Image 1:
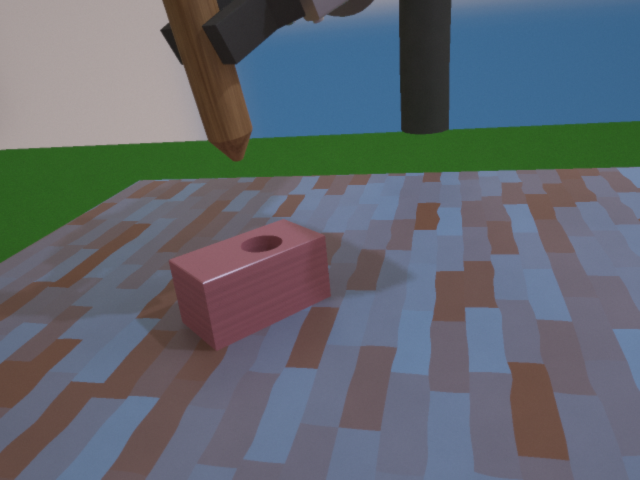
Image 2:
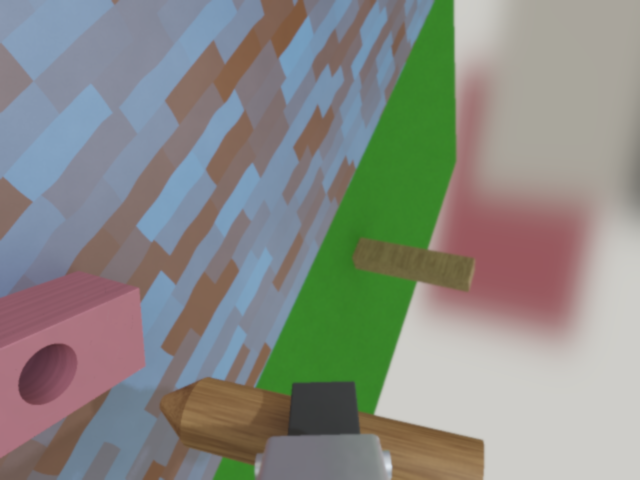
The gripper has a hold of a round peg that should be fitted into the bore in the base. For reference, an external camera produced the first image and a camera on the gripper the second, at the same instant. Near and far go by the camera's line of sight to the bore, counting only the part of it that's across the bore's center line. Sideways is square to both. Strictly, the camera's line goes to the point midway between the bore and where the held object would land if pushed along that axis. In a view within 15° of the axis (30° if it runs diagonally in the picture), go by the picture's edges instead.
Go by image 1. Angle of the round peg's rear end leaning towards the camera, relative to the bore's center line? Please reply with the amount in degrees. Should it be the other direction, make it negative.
+4

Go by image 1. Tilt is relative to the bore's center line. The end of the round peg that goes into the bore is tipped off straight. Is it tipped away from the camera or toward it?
away

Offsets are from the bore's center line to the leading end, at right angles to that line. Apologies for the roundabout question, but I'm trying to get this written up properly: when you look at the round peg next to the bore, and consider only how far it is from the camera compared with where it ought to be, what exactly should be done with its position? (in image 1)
Move it farther from the camera

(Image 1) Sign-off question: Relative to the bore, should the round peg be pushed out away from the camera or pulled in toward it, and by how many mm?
Out away from the camera, 3.2 mm
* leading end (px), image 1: (238, 159)
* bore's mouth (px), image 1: (261, 243)
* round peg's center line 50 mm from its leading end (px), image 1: (200, 35)
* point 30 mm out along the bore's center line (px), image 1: (252, 180)
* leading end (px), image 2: (164, 402)
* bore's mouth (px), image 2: (49, 373)
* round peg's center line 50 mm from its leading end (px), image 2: (333, 445)
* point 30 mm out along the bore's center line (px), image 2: (121, 403)
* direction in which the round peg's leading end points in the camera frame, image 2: [-0.96, -0.14, 0.25]
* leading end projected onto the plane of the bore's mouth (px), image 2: (65, 363)
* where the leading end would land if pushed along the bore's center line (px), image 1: (252, 247)

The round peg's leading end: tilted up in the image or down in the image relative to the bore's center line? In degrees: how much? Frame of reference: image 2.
down, 6°

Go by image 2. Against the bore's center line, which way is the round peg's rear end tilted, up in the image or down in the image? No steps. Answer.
up
